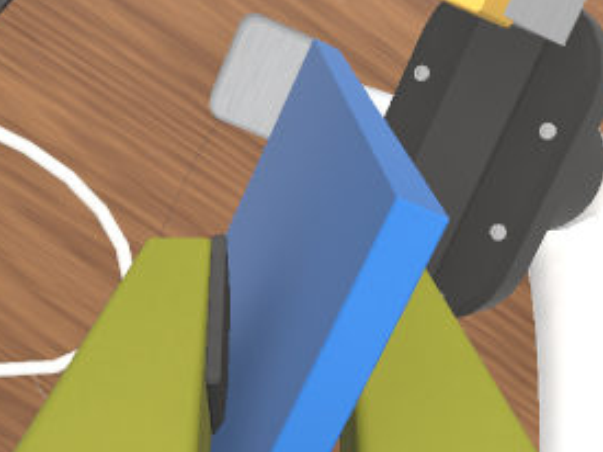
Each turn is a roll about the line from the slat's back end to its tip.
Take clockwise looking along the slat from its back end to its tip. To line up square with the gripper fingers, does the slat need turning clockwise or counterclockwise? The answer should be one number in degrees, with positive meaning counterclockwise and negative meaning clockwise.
24
